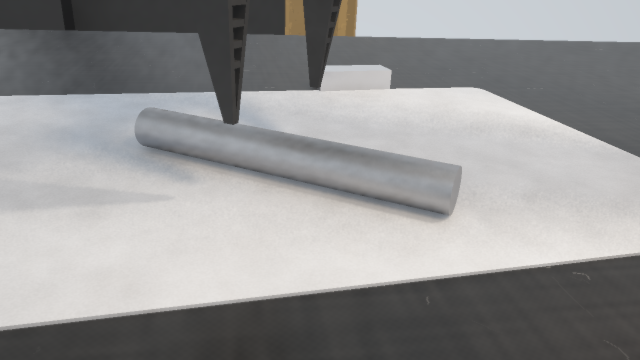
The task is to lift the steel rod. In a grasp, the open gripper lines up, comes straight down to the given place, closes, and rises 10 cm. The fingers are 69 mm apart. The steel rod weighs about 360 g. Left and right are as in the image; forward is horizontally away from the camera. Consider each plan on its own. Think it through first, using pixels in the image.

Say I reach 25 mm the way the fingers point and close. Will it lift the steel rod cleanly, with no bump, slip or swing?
Open fingertips: [235, 183] and [311, 136]
Their height above the table: 8 mm
Way in: clear.
The fingers overlap it by 12 mm from their tips.
Width at the pads: 19 mm
Once gripped, the pads press on it head-on.
Weight: about 360 g
Center of mass: [282, 154], 3 mm horizontally from the middle of where it's gripped
The pads can hold that.
Answer: Yes.

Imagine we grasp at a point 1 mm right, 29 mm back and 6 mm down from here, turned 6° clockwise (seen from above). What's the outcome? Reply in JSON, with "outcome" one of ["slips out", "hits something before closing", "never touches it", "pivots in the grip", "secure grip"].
Open fingertips: [216, 164] and [322, 117]
Their height above the table: 27 mm
Way in: clear.
Between the pads: nothing. They close 7 mm short of it.
Answer: {"outcome": "never touches it"}

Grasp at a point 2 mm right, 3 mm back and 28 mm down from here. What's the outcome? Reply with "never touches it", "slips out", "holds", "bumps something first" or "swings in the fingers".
Open fingertips: [240, 193] and [316, 144]
Their height above the table: 5 mm
Way in: clear.
The fingers overlap it by 15 mm from their tips.
Width at the pads: 19 mm
Once gripped, the pads press on it head-on.
Weight: about 360 g
Center of mass: [282, 154], 1 mm horizontally from the middle of where it's gripped
The pads can hold that.
Answer: holds
